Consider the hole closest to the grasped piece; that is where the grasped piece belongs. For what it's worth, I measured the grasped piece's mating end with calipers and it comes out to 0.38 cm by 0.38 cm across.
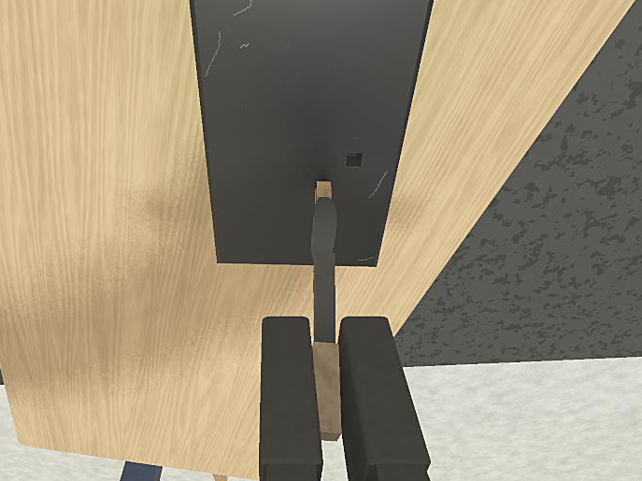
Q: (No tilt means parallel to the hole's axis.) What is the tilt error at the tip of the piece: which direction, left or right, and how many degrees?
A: Right, 6°
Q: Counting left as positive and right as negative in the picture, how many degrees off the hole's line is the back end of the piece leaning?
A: 6°
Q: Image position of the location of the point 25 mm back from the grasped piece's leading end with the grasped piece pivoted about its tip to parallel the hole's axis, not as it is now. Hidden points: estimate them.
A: [330, 245]
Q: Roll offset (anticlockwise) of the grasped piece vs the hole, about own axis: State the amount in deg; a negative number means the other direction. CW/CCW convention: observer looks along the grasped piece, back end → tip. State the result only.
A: 0
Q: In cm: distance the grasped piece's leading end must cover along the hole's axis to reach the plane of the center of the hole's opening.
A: 0.2 cm
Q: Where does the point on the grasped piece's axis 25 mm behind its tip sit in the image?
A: [323, 263]
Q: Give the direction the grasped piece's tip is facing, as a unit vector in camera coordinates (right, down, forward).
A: [0.07, -0.80, 0.60]
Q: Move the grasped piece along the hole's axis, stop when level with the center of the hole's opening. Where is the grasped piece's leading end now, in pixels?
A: [322, 181]
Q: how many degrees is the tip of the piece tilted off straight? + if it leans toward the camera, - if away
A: +14°
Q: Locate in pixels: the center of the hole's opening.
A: [354, 160]
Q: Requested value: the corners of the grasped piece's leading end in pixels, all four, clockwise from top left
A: [316, 181], [330, 181], [329, 191], [315, 190]
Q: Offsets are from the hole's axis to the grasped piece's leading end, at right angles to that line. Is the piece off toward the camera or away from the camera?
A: away from the camera
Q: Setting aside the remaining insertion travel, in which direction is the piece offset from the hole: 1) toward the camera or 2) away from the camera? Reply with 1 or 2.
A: 2
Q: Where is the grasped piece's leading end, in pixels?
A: [323, 186]
